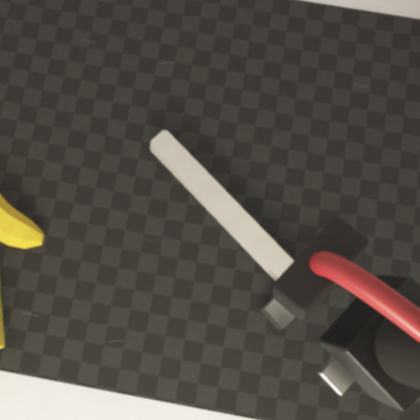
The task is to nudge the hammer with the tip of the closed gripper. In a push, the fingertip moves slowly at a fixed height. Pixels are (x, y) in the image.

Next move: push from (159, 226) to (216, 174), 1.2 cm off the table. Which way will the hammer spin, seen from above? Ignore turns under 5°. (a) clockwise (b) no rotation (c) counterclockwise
a
